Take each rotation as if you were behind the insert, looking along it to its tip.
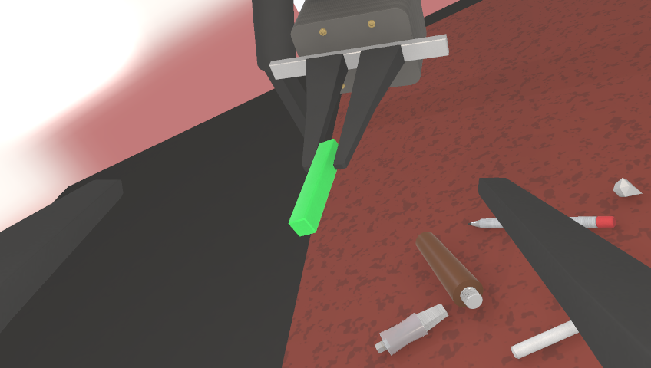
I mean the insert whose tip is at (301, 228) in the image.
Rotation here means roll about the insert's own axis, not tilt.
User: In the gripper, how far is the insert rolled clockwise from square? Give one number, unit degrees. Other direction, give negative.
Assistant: 16
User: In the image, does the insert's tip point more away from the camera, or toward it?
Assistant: Toward
